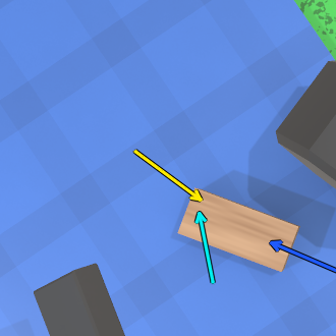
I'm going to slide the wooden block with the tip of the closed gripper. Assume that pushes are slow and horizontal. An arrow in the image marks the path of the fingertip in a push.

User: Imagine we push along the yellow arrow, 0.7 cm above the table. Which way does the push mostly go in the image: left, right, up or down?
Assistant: right

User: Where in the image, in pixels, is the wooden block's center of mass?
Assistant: (240, 229)

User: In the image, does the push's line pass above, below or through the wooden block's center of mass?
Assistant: Through it

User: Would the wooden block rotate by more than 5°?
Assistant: No
